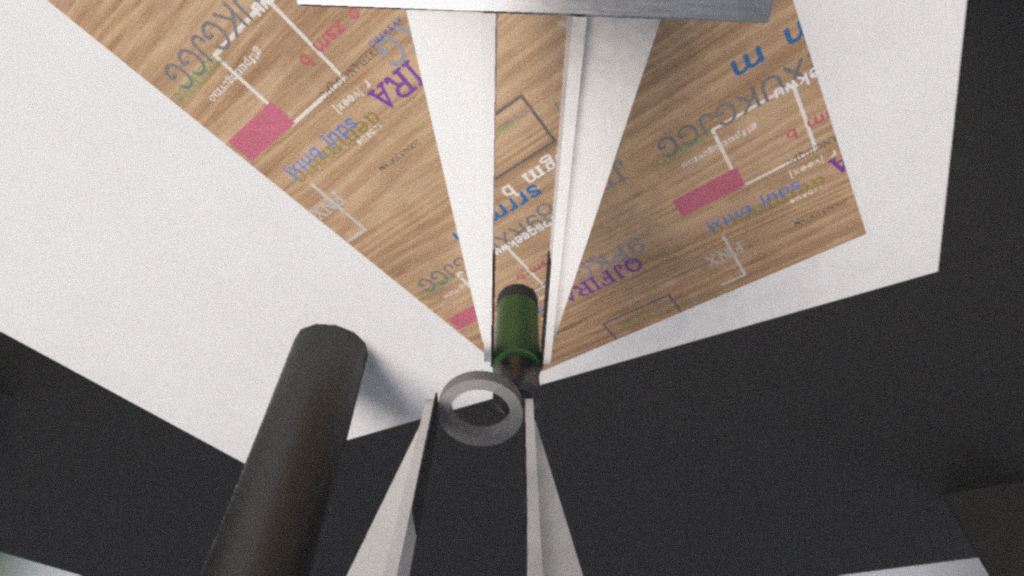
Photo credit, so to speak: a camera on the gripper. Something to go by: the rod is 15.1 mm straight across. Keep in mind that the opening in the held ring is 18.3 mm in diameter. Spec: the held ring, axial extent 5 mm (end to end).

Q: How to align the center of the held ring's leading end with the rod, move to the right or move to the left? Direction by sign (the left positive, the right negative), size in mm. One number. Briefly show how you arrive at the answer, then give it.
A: Leading end at (481, 403), rod at (516, 402)
Gap along the axis ≈ 1.3 mm
Pushed straight on, it lands at (481, 401)
Its miss has a component of 34.9 px to the left
Scale that way ≈ 3.23 px/mm
Offset = 34.9 / 3.23 = 10.8 mm
Final answer: -10.8
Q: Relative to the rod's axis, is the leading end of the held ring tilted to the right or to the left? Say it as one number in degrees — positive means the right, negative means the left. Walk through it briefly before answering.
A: Leading end at (481, 403)
10 mm back along its center line: (478, 426)
If it were straight, that would be at (479, 427)
The difference has a component of 0.5 px to the left
At about 3.45 px/mm, that's 0.5 / 3.45 = 0.1 mm
Its tail end leans asin(0.1 / 10) = 1° that way, so its leading end points to the right
Final answer: 1
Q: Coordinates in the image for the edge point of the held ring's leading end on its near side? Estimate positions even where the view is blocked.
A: (482, 370)
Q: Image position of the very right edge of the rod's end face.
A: (534, 403)
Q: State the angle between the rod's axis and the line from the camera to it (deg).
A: 42°
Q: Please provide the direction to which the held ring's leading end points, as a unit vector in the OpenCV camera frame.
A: [0.03, -0.46, 0.89]
